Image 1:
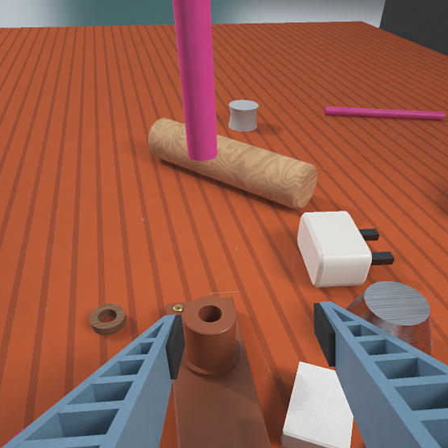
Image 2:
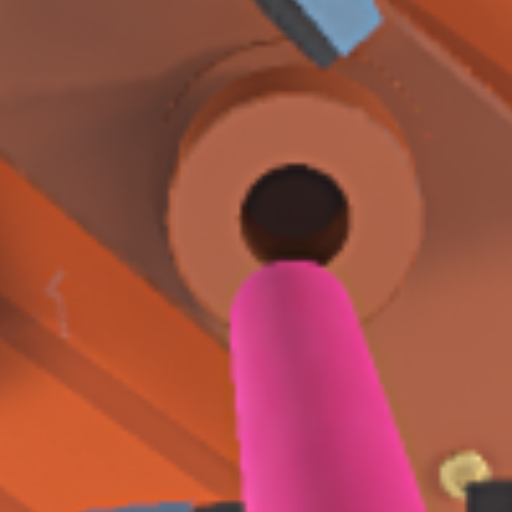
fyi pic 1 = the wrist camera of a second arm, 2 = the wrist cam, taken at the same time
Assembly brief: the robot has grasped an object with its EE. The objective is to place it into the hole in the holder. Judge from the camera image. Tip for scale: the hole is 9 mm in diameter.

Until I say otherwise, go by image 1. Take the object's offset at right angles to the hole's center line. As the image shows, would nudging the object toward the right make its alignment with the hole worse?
No
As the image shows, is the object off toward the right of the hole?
No
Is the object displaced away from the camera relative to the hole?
No
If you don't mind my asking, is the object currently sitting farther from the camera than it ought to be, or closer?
closer
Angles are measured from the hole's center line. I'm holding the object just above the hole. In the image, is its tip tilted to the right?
Yes
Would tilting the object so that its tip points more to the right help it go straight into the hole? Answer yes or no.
no
